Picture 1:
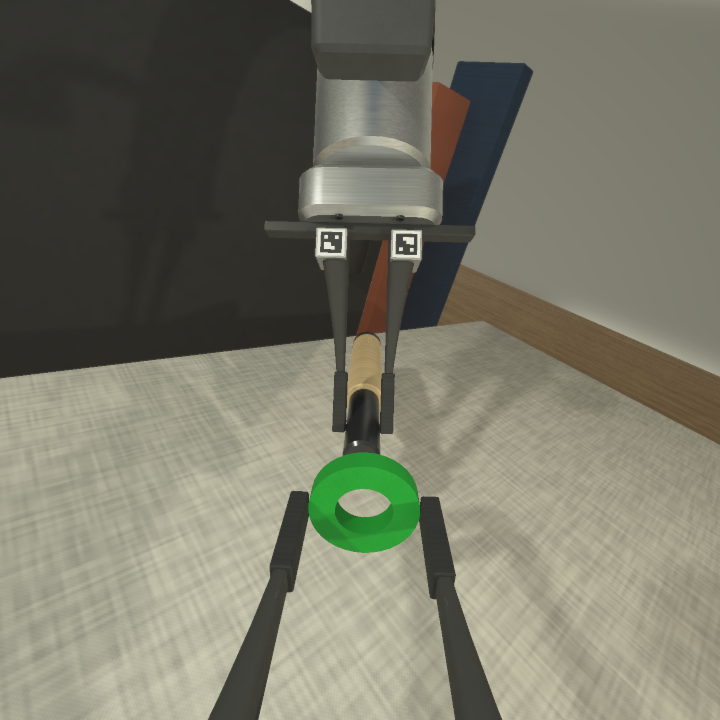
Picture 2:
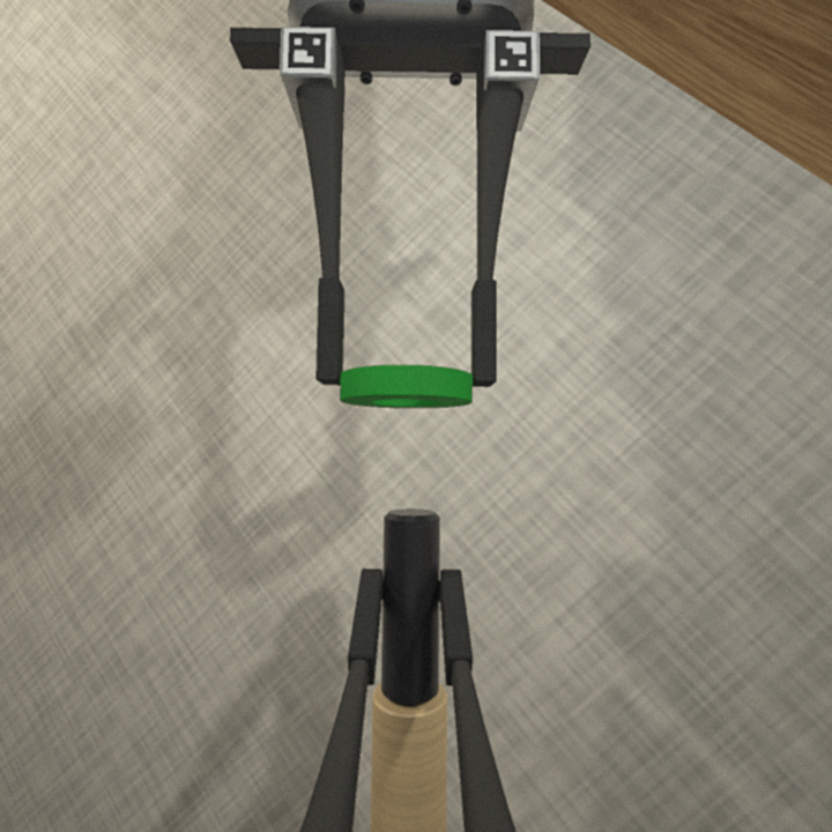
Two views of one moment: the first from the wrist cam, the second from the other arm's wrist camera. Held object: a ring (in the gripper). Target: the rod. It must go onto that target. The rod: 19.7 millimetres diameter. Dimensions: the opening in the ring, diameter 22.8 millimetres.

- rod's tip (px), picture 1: (361, 458)
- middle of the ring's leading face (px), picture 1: (364, 495)
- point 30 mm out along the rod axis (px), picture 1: (359, 501)
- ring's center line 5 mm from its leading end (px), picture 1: (364, 504)
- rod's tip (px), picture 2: (412, 511)
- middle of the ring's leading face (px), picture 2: (406, 403)
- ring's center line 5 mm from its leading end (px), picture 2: (406, 388)
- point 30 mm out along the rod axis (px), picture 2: (413, 425)
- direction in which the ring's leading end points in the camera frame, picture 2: [-0.01, 1.00, -0.07]
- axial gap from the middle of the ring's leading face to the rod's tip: 37.0 mm
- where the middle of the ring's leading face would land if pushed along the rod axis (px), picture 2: (405, 516)
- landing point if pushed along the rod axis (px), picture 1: (366, 443)

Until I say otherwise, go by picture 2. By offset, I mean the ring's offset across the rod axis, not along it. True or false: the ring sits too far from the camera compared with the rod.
False

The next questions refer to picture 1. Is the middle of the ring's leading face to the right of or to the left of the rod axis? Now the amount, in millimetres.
right, 2.2 mm

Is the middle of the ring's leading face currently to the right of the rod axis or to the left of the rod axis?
right
